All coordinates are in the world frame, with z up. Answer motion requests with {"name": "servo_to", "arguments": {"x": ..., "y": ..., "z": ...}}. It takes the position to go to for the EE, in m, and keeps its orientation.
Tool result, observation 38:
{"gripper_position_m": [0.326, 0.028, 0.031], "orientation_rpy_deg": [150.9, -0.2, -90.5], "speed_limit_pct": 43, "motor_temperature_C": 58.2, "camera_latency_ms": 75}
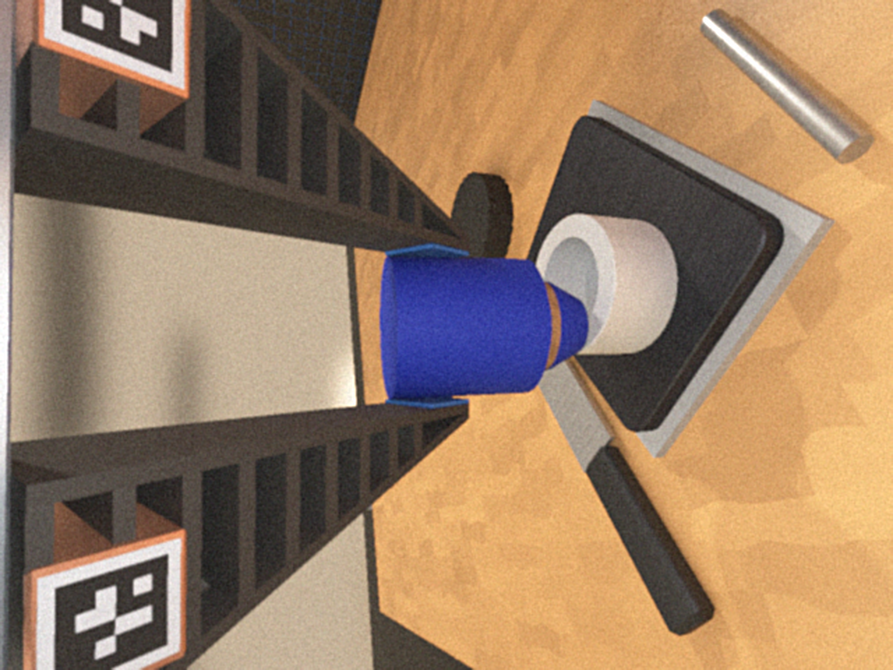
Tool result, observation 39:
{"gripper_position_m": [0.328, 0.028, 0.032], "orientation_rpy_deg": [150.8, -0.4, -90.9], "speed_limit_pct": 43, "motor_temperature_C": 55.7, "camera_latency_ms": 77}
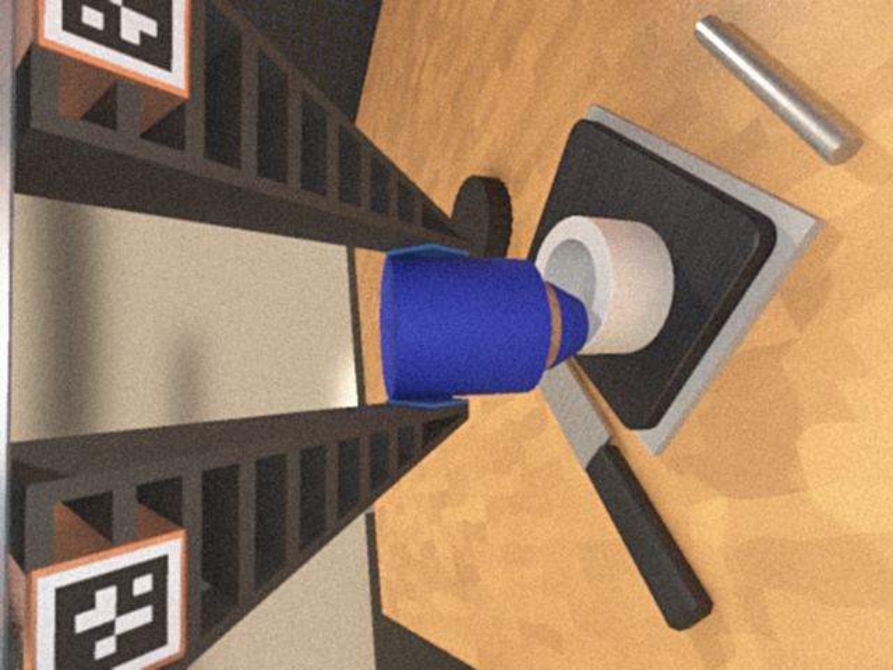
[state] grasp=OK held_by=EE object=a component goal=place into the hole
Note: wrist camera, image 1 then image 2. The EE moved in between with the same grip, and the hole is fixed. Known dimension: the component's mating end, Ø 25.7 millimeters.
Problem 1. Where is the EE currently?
[0.328, 0.028, 0.032]
